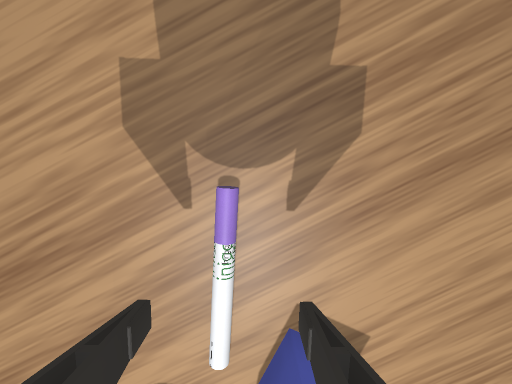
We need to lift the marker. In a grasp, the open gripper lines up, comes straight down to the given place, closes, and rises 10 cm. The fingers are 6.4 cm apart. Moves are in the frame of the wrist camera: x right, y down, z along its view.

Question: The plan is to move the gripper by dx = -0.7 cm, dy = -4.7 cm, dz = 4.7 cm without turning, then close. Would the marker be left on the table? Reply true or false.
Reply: true

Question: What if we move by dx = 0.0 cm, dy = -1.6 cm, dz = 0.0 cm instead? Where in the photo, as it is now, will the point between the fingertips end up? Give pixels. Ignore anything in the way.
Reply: (225, 277)

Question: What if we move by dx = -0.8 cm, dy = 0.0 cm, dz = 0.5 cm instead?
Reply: (208, 308)

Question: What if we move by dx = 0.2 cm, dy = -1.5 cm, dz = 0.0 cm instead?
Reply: (230, 280)

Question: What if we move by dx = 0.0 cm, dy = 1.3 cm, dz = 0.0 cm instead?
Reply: (225, 344)

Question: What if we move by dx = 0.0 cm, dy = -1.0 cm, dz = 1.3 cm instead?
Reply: (229, 278)

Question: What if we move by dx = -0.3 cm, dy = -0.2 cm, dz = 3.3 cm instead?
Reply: (229, 278)
